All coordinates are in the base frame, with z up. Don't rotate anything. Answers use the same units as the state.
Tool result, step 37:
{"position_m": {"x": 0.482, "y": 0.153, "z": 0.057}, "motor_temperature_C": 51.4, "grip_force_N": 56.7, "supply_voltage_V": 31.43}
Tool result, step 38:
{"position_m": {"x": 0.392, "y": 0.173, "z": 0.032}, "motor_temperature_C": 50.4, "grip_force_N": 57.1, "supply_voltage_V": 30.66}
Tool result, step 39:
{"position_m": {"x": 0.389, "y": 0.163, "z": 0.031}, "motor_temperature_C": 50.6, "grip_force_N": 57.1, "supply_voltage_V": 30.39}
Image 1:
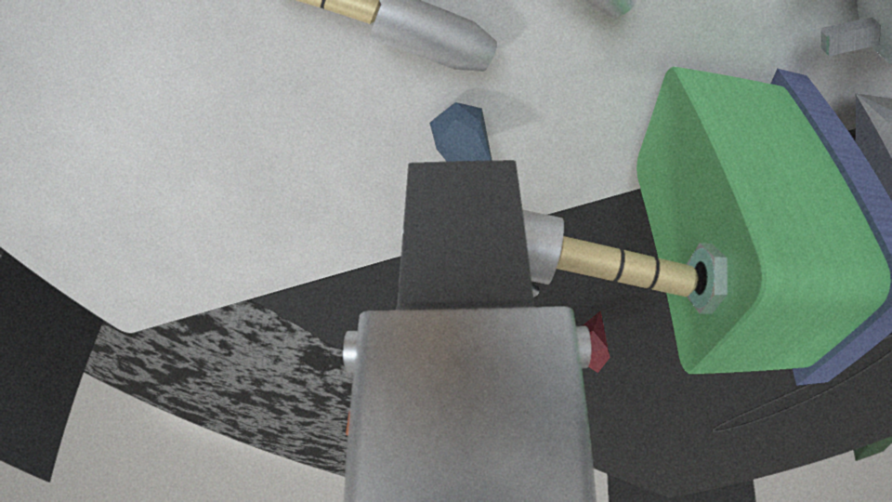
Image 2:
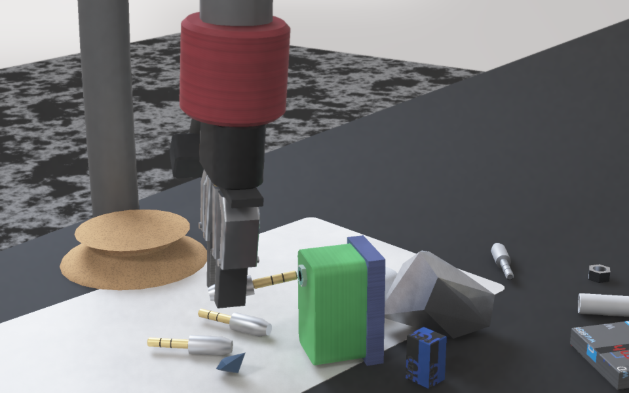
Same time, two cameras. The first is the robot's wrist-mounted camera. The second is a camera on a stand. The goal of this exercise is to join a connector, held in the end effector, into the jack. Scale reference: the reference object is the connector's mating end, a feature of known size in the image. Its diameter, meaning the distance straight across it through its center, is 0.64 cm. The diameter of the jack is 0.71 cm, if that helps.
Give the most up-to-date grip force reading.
57.1 N
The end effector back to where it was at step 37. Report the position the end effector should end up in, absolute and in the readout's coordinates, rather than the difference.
{"x": 0.482, "y": 0.153, "z": 0.057}
